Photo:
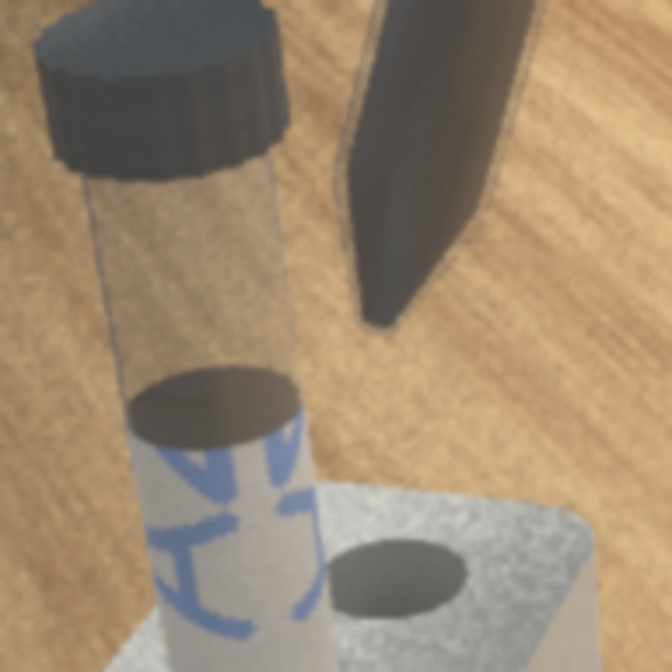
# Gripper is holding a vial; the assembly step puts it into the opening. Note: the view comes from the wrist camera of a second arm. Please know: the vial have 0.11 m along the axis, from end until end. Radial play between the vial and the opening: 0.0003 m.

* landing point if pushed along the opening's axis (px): [401, 569]
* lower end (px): [375, 328]
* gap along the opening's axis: 0.0239 m
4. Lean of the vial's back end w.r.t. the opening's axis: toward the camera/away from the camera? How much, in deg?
0°
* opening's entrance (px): [391, 578]
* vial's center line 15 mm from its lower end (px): [418, 164]
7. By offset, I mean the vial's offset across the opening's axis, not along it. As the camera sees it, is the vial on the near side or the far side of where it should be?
the far side
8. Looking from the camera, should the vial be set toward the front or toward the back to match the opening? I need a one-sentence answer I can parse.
It should be set toward the front.
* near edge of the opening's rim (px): [396, 619]
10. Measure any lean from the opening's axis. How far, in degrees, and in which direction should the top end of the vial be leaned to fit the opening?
20° to the left
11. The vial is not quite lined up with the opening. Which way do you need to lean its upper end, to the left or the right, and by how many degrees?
To the left, 20°
